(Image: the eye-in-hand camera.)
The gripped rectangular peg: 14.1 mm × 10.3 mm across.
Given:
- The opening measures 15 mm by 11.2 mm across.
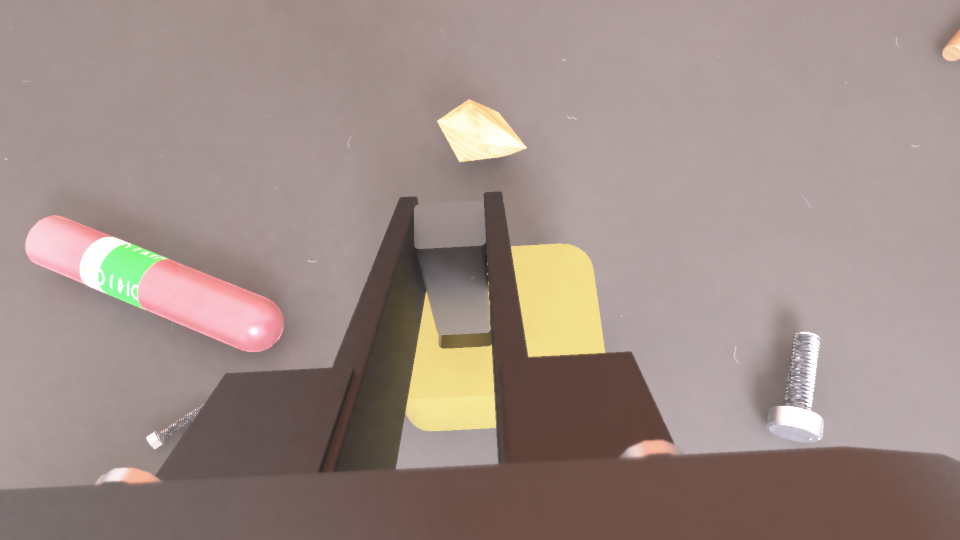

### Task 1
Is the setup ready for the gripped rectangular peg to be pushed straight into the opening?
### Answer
Yes. It's lined up and straight, so push it straight in.
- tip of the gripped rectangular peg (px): [463, 315]
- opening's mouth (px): [465, 328]
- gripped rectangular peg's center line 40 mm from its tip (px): [452, 241]
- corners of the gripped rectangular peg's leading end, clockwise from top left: [436, 299], [488, 296], [490, 332], [437, 335]
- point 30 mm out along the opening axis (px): [457, 281]
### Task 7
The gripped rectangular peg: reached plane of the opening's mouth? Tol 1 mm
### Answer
no
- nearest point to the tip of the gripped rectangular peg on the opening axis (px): [463, 316]
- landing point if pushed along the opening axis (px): [465, 328]
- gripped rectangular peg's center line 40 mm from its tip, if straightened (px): [451, 241]
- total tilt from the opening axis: 0°
